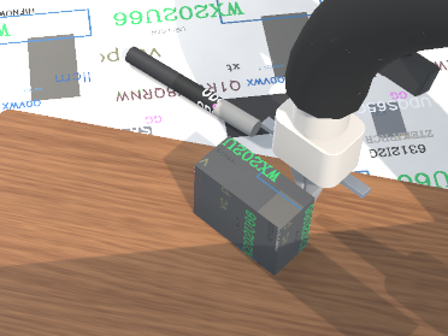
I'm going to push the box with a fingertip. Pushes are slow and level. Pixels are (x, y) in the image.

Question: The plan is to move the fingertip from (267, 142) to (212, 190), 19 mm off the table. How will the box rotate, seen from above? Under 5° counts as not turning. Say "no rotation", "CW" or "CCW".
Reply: CCW
